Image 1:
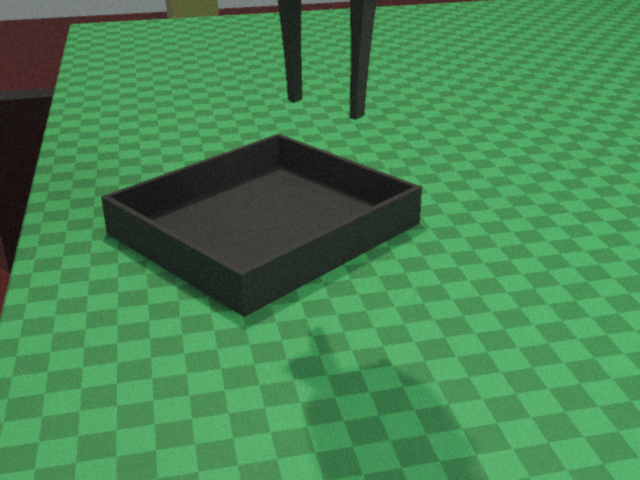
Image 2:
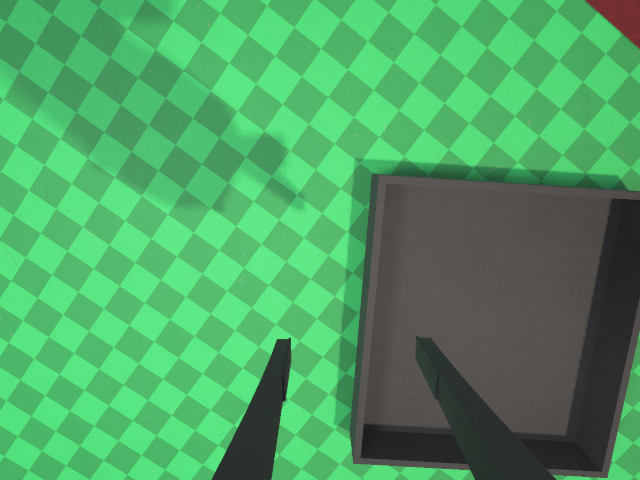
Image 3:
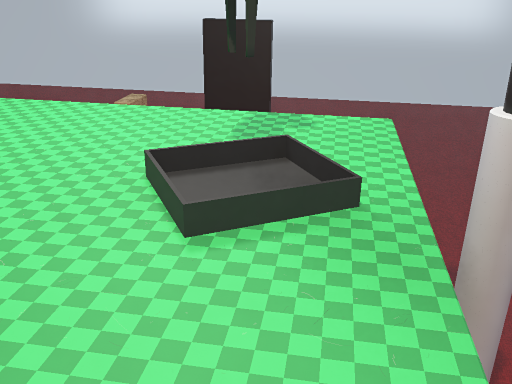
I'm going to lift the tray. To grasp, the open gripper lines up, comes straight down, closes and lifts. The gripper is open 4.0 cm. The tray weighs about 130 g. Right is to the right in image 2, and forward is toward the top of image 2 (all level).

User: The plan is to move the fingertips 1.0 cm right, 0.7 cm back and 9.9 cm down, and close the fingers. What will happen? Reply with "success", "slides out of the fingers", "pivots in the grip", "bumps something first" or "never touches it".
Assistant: success
